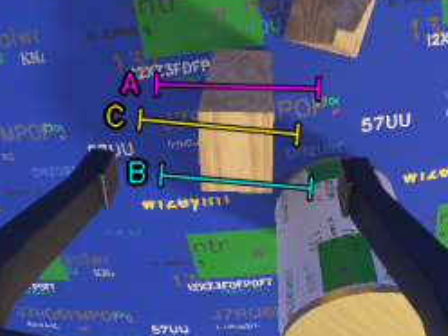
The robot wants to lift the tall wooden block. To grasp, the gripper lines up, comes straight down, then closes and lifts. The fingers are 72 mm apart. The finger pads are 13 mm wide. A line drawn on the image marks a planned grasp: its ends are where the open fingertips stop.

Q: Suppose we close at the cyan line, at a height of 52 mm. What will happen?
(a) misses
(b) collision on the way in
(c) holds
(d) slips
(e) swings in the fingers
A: a
